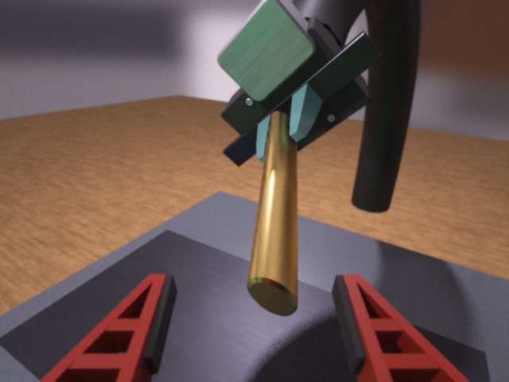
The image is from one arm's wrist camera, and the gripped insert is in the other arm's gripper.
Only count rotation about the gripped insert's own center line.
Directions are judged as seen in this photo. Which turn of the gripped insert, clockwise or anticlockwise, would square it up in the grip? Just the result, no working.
anticlockwise
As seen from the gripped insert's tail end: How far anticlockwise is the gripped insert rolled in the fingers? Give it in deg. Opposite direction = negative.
17
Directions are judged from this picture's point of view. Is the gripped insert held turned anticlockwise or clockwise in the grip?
clockwise
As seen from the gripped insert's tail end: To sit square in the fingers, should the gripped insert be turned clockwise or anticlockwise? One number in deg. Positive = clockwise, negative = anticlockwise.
17
